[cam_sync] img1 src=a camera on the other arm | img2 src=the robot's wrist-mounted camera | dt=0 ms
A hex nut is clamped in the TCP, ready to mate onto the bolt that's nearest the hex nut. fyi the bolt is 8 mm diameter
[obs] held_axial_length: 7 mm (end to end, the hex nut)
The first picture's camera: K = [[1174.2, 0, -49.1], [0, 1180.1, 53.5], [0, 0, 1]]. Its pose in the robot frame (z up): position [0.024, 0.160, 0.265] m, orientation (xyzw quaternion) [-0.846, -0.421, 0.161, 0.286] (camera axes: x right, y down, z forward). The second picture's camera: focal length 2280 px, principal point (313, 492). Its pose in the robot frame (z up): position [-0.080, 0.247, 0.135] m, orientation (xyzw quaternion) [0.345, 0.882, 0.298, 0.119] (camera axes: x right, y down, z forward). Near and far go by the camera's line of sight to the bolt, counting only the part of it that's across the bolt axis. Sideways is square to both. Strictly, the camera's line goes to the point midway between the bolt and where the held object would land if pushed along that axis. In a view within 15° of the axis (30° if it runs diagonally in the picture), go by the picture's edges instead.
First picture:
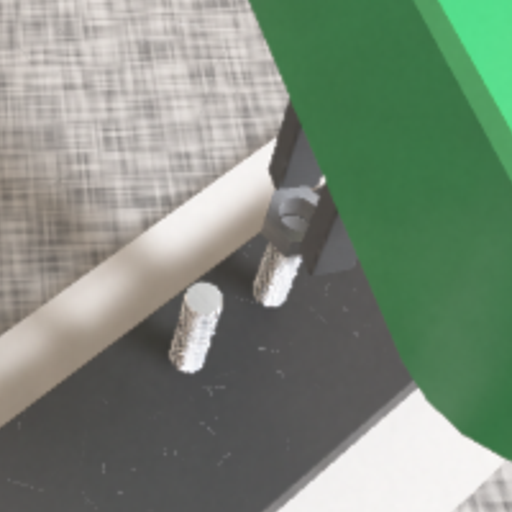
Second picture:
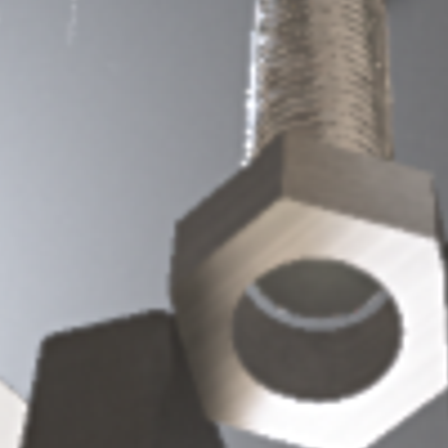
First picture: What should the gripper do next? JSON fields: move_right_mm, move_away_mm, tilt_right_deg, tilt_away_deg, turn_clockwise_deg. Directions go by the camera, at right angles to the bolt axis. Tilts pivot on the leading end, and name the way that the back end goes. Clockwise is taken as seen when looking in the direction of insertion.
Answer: {"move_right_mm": 0.0, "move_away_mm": 0.0, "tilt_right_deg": 1, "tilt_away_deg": 1, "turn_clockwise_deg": 0}
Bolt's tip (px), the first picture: (293, 230)
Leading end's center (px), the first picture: (293, 229)
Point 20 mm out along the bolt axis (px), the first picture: (312, 181)
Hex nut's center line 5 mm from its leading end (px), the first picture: (297, 218)
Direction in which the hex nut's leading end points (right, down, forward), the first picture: [0.05, 0.61, 0.79]
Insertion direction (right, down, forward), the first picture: [0.03, 0.62, 0.78]
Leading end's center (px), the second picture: (319, 259)
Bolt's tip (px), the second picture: (319, 257)
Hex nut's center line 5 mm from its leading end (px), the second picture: (318, 312)
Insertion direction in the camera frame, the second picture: [0.00, -0.61, 0.79]
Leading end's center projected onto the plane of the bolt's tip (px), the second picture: (319, 256)
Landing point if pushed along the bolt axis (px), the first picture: (293, 230)
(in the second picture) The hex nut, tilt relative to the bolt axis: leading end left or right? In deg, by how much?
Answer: Right, 1°
